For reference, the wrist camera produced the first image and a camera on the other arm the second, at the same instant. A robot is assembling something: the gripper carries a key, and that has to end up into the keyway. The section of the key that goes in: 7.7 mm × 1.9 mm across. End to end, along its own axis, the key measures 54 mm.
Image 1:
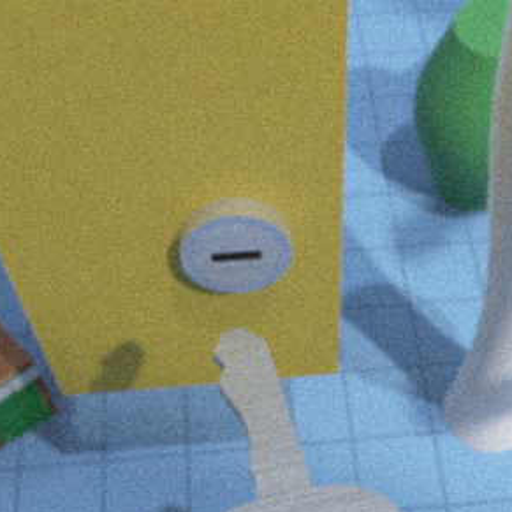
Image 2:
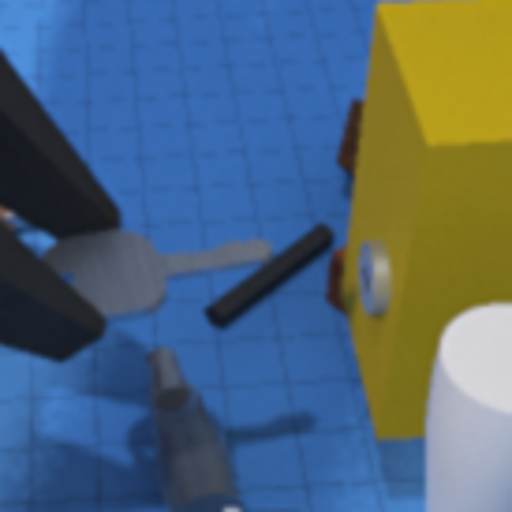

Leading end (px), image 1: [233, 334]
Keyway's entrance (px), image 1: [236, 256]
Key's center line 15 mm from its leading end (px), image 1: [260, 424]
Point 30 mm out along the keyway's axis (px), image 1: [247, 416]
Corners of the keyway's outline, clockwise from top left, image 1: [210, 253], [261, 249], [261, 259], [212, 262]
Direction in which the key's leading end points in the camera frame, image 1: [-0.28, -0.84, 0.46]
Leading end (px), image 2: [271, 248]
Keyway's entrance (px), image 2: [366, 278]
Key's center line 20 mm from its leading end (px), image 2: [188, 262]
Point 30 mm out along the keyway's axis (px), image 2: [241, 285]
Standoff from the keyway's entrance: 23.3 mm
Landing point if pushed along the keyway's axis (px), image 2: [370, 242]
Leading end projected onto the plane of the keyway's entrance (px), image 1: [225, 207]
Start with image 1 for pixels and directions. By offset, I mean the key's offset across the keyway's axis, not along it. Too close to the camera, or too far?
Too close.
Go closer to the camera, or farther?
Farther.
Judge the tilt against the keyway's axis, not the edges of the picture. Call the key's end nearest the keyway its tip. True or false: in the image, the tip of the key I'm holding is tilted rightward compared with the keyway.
False
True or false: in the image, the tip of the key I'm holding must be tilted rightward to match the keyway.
True
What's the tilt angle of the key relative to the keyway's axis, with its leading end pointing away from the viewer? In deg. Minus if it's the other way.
+1
